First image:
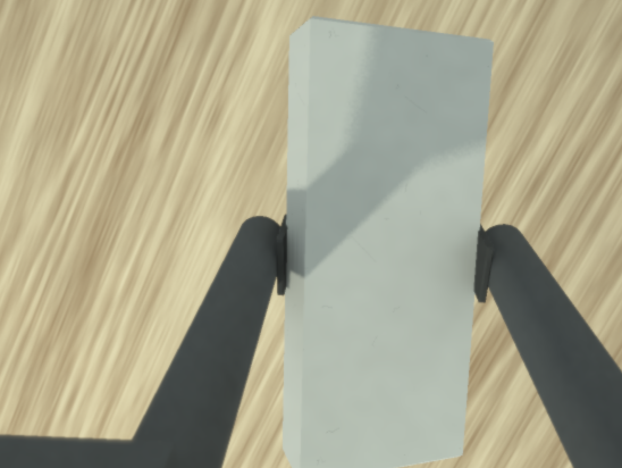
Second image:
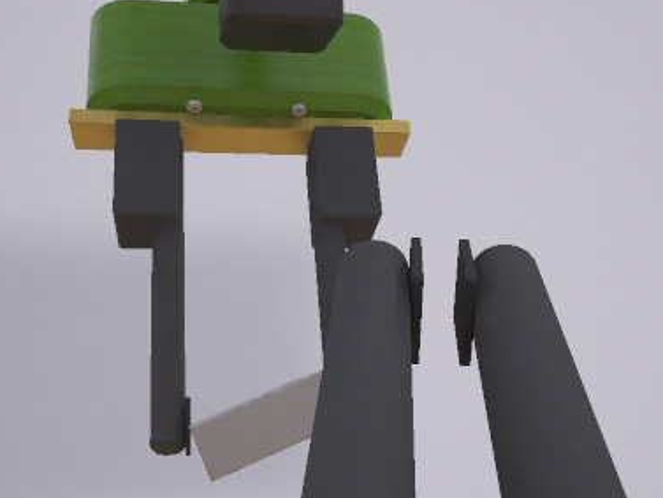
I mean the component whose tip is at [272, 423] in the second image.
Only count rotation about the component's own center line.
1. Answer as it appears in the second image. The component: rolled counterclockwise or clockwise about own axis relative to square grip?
Counterclockwise
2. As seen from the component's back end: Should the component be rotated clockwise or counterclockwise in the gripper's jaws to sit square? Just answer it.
Counterclockwise
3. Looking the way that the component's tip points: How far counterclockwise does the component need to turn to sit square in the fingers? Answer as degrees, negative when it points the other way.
+21
